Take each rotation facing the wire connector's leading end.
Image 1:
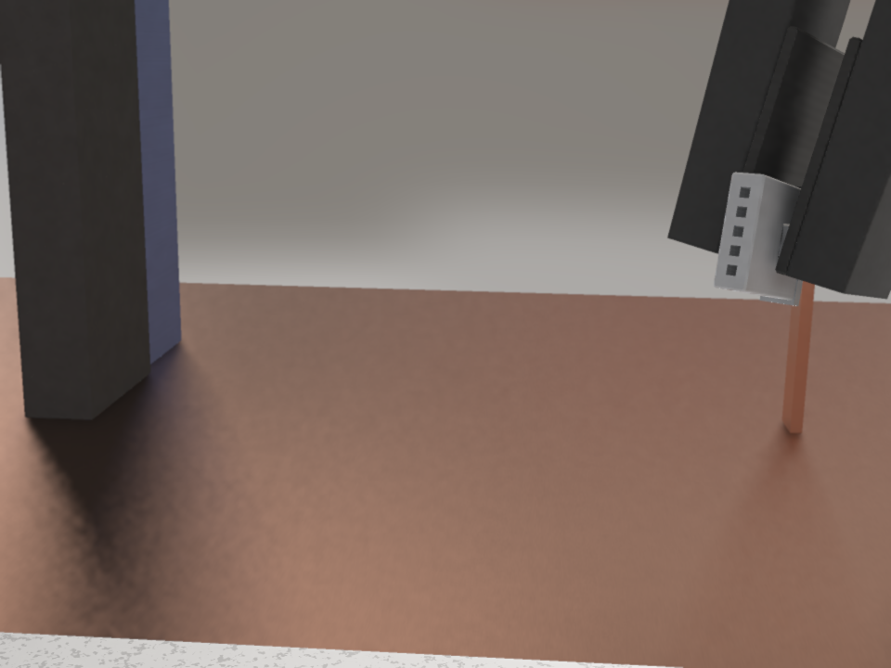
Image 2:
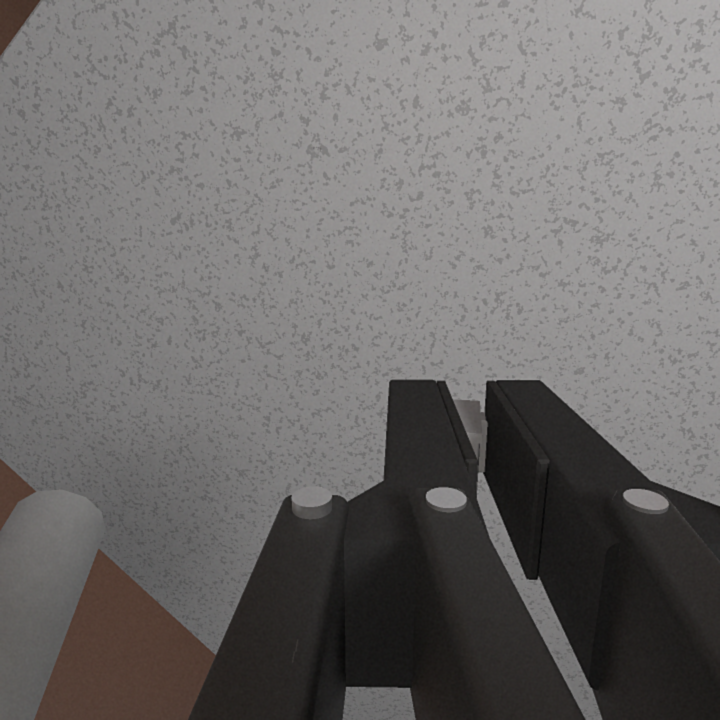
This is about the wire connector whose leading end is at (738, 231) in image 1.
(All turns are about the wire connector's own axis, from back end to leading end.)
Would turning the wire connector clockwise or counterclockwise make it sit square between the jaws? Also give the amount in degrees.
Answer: Clockwise, 9°
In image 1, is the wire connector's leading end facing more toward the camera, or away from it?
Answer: Toward
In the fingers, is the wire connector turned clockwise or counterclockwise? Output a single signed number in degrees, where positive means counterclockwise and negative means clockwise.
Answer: 9
